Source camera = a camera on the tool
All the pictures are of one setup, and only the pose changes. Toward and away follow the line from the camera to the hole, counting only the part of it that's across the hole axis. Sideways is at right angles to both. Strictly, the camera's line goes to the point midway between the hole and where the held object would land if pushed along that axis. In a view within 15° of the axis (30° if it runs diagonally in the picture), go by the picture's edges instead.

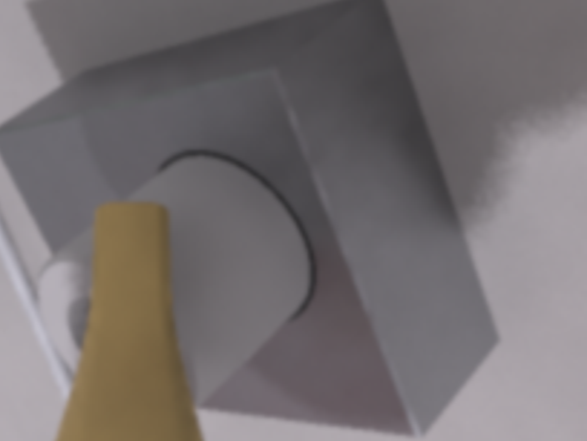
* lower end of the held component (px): (228,241)
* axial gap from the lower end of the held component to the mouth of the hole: 0.2 mm

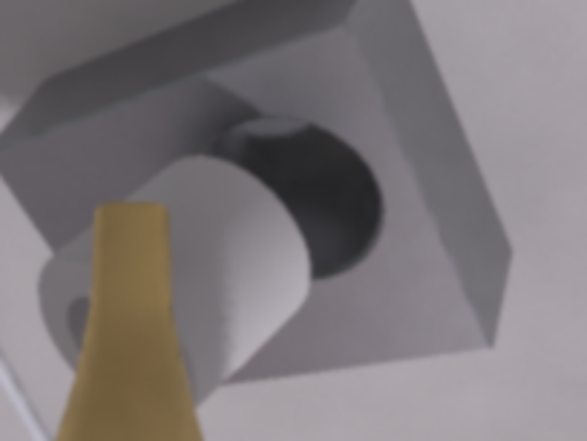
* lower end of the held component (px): (228,241)
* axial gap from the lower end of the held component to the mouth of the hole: 10.4 mm

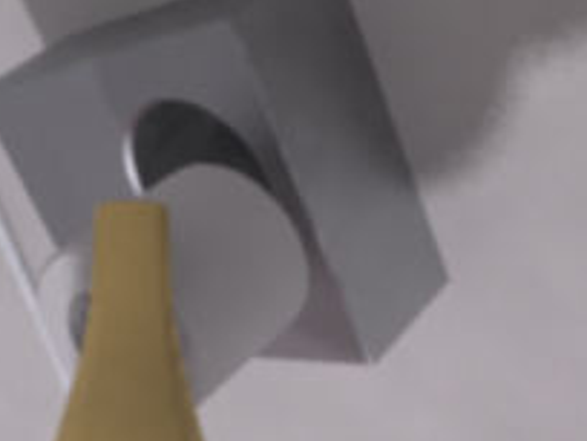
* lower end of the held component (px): (226,252)
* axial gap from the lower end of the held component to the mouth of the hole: 9.8 mm

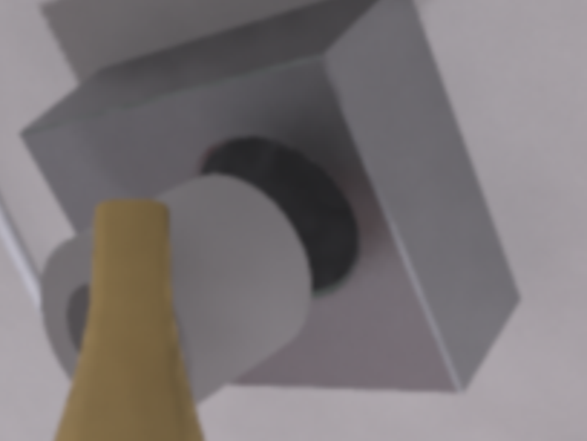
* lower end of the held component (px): (232,266)
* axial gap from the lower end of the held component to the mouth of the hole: 12.5 mm

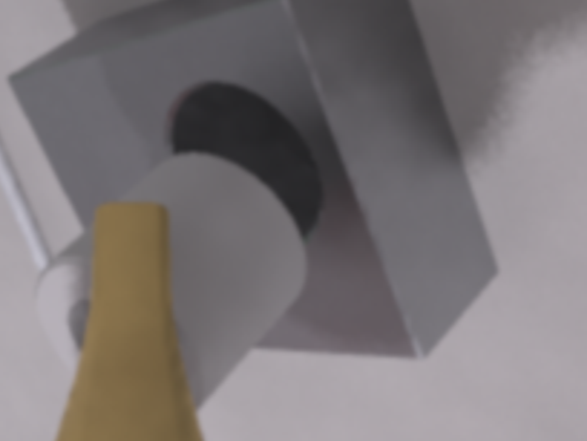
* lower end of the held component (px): (222,237)
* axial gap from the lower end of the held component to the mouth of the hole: 11.6 mm

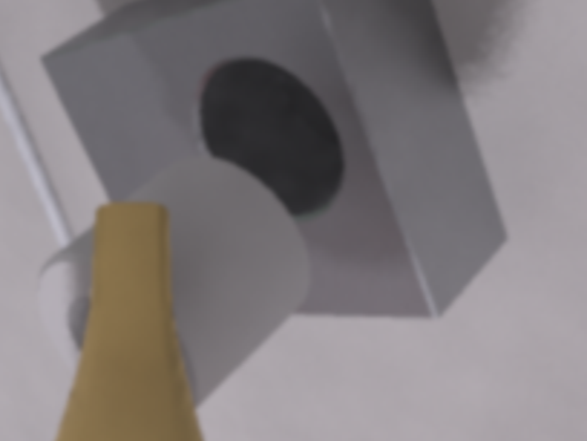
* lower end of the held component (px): (228,241)
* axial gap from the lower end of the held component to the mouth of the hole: 23.9 mm

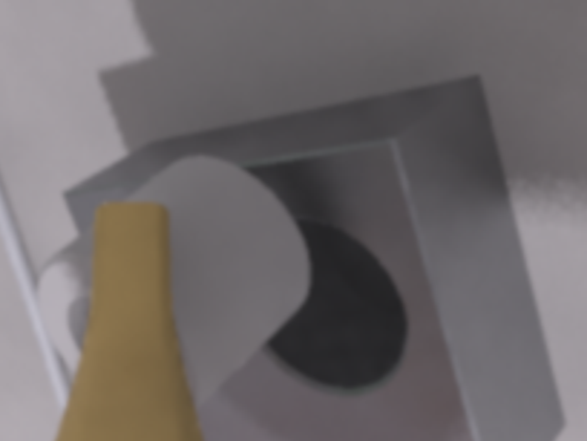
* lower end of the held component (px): (228,241)
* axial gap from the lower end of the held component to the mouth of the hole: 4.8 mm

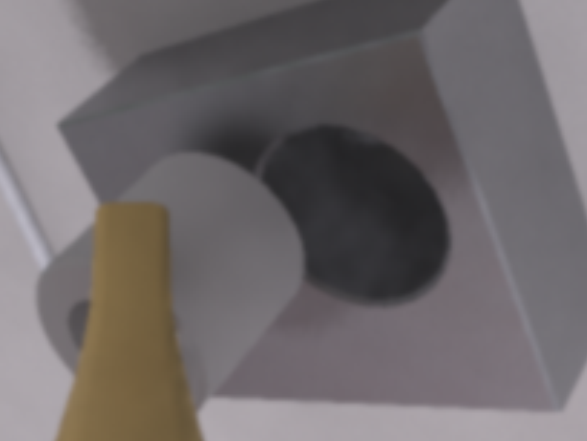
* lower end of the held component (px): (219,236)
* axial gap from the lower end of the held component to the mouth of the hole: 5.8 mm
